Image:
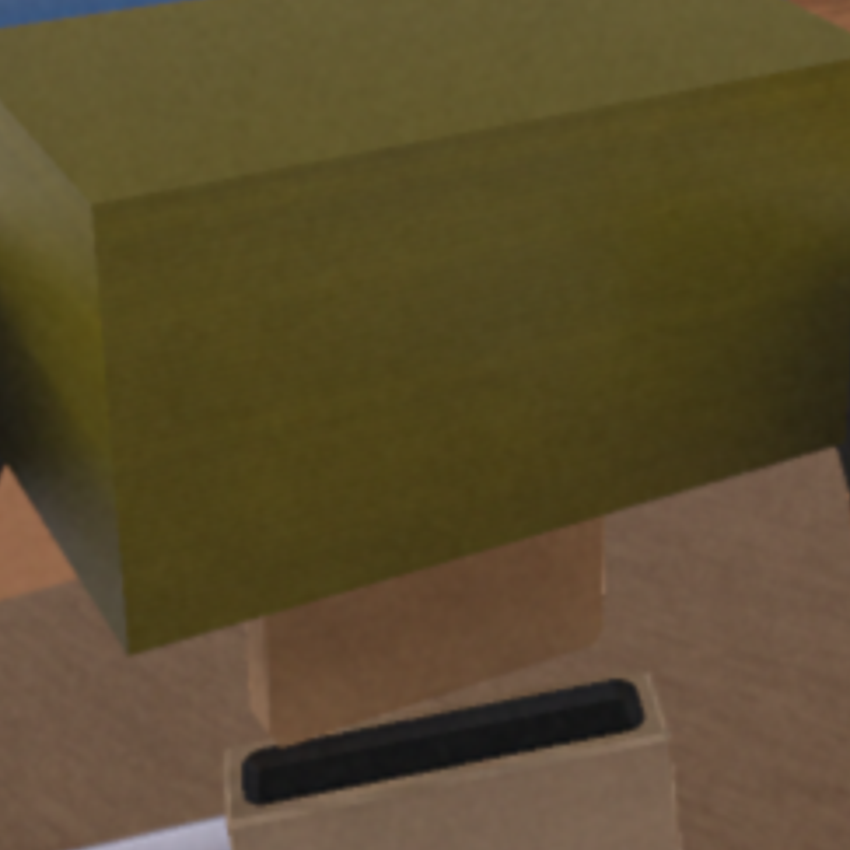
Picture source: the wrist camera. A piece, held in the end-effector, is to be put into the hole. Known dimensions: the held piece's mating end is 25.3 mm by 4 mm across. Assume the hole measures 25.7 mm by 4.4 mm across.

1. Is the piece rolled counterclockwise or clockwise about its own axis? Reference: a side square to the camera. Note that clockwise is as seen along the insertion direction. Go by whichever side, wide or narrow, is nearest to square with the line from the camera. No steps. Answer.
counterclockwise
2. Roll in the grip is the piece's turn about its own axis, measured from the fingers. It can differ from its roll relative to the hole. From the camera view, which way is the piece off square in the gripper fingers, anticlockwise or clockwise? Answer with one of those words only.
anticlockwise
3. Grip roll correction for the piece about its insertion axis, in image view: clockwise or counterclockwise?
clockwise
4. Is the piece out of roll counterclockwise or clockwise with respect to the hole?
counterclockwise
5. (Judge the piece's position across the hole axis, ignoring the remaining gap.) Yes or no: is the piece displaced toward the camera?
No
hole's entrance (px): (444, 740)
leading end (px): (432, 679)
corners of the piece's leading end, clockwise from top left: (258, 718), (572, 617), (597, 643), (279, 748)
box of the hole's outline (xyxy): [255, 685, 632, 797]
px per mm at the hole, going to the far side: 8.9
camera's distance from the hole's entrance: 16.0 cm
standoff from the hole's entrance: 3.3 mm
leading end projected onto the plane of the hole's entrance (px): (438, 719)
